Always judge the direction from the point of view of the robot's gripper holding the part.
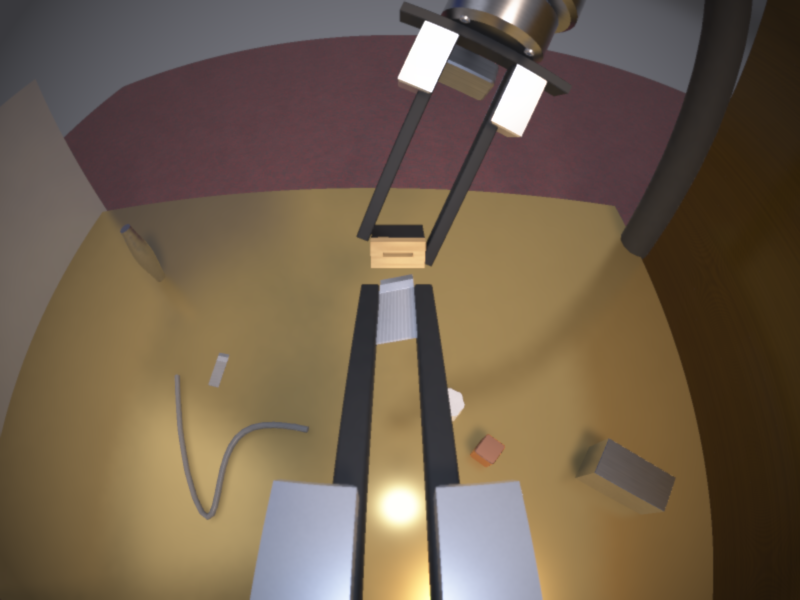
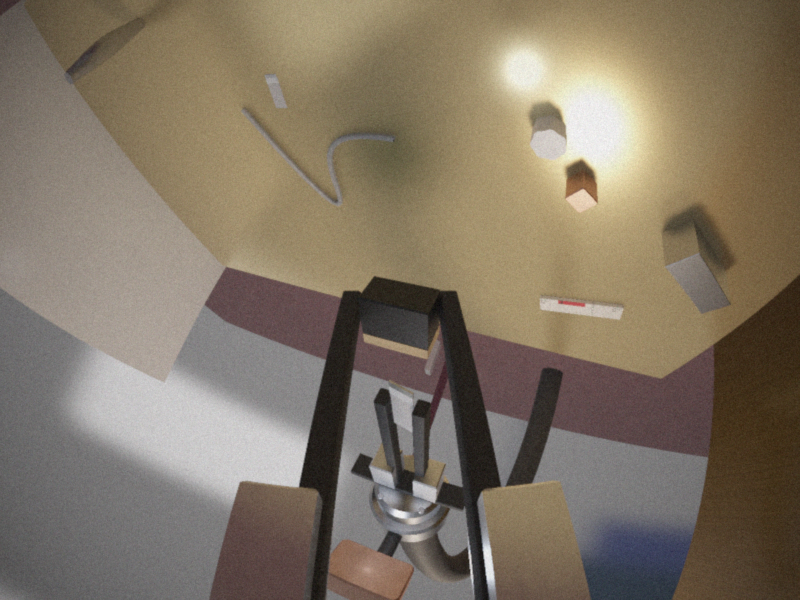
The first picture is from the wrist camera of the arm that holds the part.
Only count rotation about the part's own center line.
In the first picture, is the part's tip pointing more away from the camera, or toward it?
away

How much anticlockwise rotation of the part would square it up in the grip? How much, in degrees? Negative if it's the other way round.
-13
